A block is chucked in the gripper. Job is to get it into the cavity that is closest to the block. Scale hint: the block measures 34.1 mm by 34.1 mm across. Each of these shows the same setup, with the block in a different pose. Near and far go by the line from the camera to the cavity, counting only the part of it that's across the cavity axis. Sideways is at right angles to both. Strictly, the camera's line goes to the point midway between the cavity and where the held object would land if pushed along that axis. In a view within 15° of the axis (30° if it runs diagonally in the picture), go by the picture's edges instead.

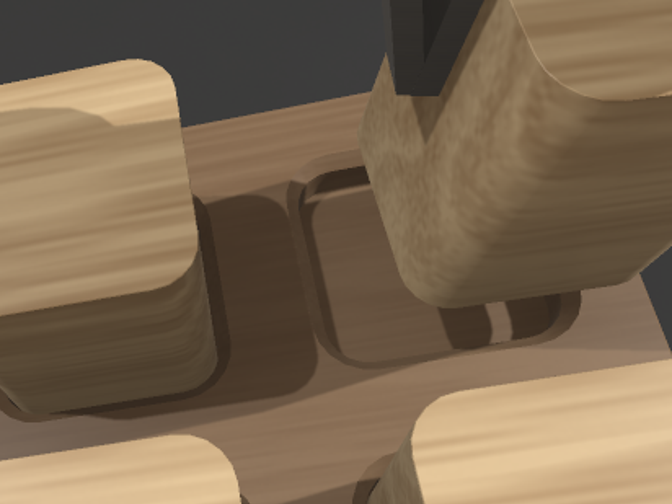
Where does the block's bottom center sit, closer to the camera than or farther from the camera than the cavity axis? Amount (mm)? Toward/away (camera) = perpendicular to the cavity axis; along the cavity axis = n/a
5 mm farther
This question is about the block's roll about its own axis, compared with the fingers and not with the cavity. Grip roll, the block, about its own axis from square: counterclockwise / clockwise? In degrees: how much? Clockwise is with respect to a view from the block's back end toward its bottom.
8.8° counterclockwise
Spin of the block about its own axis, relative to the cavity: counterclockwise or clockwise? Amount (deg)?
2.5° counterclockwise
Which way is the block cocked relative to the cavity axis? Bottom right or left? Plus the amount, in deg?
7.0° left
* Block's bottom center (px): [495, 191]
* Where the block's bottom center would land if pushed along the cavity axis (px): [476, 230]

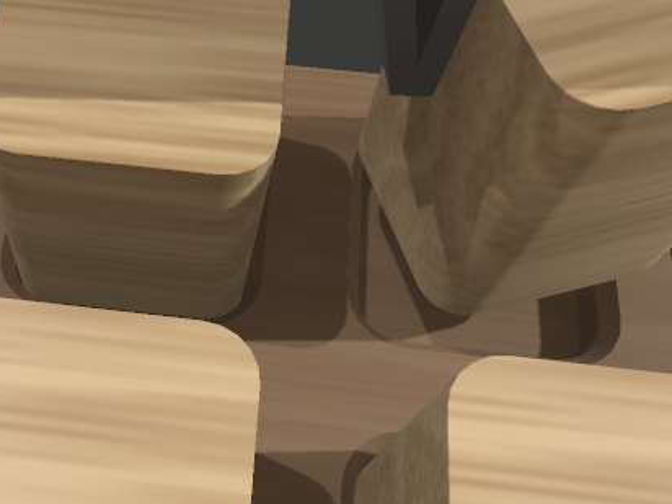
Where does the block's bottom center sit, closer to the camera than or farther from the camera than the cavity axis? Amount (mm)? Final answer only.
2 mm farther
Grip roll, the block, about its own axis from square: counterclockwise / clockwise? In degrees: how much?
14.2° counterclockwise
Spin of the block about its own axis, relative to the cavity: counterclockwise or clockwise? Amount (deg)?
21.5° counterclockwise
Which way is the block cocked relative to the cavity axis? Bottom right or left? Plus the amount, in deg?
2.1° right
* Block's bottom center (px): [502, 192]
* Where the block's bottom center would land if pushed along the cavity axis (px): [479, 224]

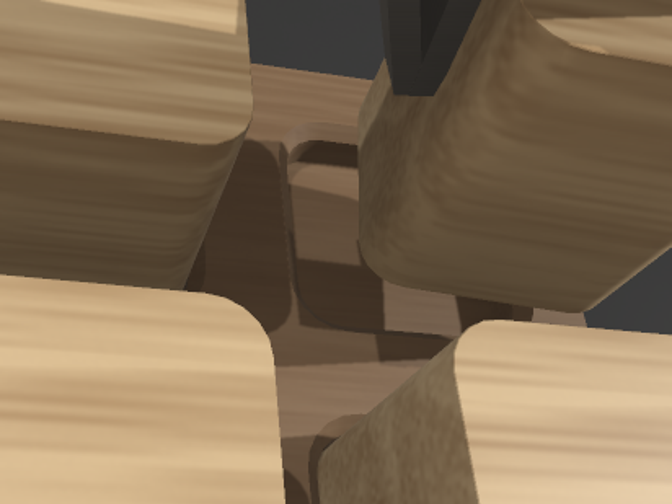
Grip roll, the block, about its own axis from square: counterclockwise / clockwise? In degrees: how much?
6.3° clockwise
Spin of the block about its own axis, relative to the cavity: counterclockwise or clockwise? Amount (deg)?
6.5° clockwise
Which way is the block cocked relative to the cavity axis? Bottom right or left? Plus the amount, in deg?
2.7° right
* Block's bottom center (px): [475, 197]
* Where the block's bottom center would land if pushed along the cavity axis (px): [433, 244]
